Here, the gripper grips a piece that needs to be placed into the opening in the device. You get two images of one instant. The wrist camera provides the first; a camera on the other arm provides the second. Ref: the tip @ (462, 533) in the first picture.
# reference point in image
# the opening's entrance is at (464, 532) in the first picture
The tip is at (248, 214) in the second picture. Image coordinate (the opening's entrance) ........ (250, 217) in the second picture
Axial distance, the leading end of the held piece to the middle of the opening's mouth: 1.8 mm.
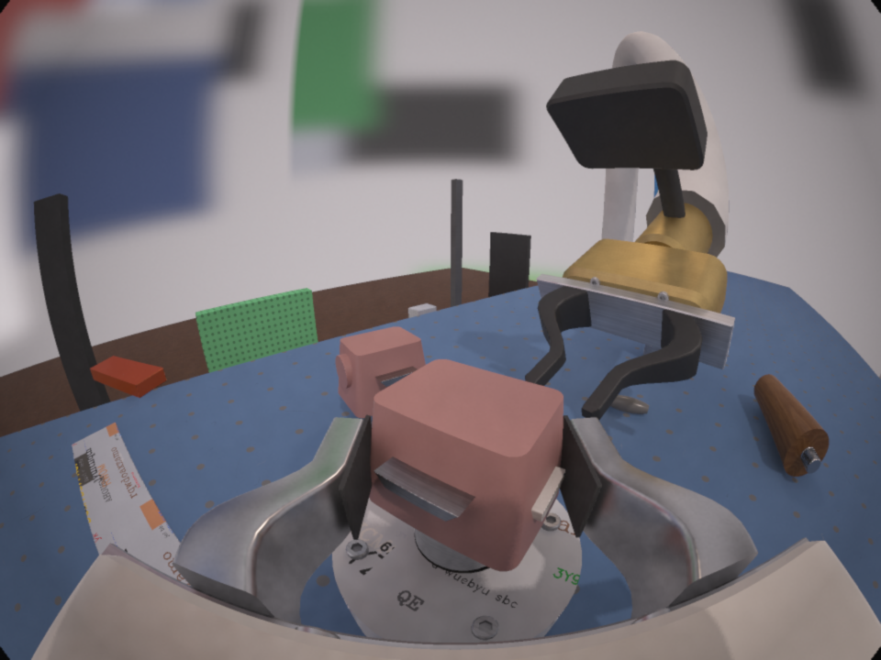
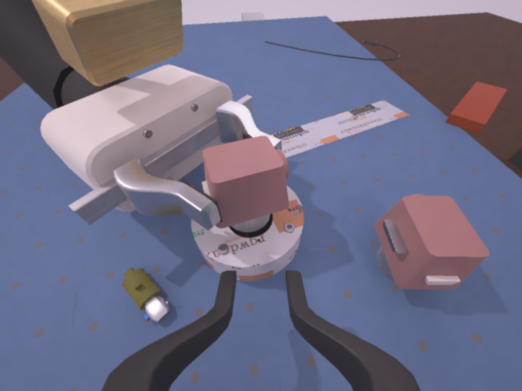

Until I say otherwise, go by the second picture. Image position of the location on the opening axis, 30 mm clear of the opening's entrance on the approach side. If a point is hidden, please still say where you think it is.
(246, 187)

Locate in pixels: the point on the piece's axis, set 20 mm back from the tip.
(246, 195)

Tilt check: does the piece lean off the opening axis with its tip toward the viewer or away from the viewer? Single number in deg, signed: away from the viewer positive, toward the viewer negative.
0

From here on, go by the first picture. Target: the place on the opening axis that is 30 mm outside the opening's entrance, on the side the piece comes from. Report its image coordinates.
(469, 464)

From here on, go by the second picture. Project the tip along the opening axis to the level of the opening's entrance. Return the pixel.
(248, 216)

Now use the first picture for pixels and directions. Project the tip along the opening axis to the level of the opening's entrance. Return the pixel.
(462, 536)

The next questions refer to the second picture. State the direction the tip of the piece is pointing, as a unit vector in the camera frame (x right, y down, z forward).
[0.02, 0.65, 0.76]

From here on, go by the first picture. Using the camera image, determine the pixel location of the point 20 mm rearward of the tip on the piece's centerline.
(465, 490)

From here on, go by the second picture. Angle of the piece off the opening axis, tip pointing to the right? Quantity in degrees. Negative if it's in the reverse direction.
0

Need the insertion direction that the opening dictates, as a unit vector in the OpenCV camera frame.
[0.03, 0.64, 0.76]

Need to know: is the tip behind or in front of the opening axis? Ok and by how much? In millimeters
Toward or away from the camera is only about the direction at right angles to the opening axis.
1 mm behind

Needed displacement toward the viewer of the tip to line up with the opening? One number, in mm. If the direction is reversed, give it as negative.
+1

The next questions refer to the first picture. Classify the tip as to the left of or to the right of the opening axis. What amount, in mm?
0 mm

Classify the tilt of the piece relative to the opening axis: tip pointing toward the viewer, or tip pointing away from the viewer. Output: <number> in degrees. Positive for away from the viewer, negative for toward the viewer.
0
